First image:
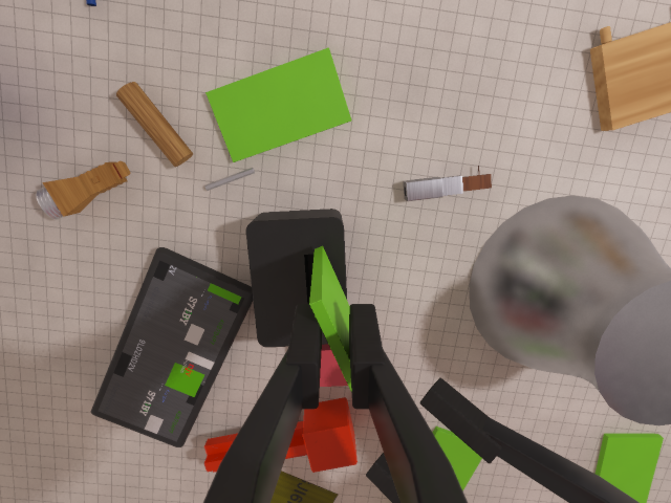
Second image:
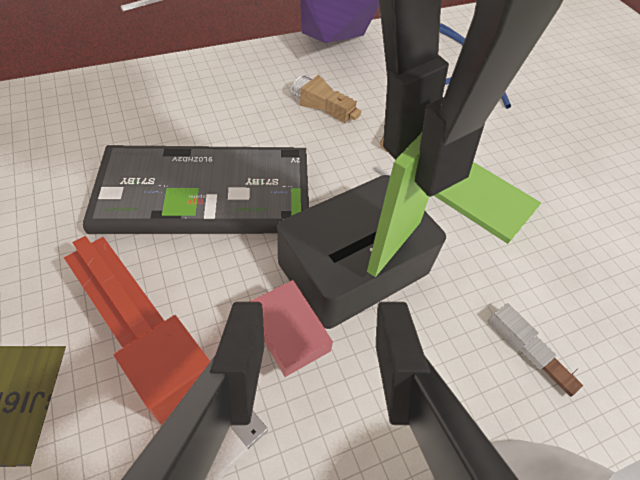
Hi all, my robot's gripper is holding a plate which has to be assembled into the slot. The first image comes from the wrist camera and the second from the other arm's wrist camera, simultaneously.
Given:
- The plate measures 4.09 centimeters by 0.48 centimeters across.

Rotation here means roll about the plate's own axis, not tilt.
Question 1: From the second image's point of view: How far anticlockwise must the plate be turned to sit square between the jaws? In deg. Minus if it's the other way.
-23
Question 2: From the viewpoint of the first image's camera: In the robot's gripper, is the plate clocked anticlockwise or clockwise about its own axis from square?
Anticlockwise
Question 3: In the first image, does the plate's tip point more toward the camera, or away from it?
Away
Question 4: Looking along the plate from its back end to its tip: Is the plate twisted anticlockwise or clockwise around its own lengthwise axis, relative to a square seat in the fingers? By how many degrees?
23 degrees anticlockwise
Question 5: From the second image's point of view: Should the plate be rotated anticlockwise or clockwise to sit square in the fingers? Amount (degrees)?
23 degrees clockwise
